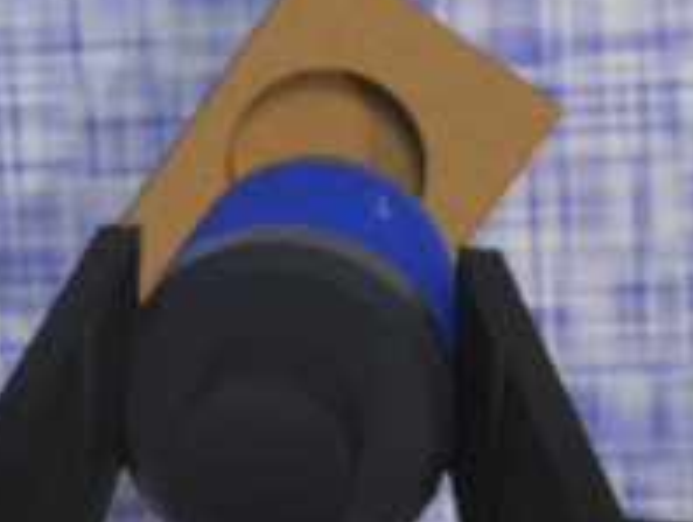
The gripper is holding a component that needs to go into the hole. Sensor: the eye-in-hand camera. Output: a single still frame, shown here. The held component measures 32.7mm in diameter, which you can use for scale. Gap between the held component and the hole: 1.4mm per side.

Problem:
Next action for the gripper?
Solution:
Swing the component's tail end 3.5° right and 2.7° up in the image, pivoting on its leading end. Shift the component 1.6 mm left. Then slide it straight in.

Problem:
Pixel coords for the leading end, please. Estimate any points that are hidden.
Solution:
(320, 283)

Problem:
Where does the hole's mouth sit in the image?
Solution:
(326, 167)

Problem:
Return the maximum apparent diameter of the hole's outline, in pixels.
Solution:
202 px

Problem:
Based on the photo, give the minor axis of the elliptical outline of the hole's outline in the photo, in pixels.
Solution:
197 px

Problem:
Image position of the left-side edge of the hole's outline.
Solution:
(226, 165)

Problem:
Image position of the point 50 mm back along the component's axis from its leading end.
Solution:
(267, 447)

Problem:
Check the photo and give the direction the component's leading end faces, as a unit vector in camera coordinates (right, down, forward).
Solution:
[0.17, -0.12, 0.98]

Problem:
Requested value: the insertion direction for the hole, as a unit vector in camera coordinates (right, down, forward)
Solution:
[0.11, -0.08, 0.99]

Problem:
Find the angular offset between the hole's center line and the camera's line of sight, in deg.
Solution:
9.8°

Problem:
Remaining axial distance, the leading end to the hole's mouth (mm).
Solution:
Hard to tell when looking along the axis: roughly 66 to 93 mm. A look from the side would help.

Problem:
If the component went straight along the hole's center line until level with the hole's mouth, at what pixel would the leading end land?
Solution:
(335, 167)

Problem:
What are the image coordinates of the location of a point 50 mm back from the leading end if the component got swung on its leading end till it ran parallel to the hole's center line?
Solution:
(301, 423)
